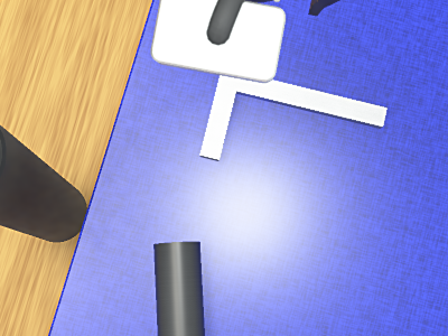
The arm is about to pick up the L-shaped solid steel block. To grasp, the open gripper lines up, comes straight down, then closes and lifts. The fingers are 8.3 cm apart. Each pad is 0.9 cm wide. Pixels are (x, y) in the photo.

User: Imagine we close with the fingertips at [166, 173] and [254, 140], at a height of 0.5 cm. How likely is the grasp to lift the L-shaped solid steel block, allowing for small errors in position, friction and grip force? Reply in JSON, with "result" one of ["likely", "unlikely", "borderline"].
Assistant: {"result": "borderline"}
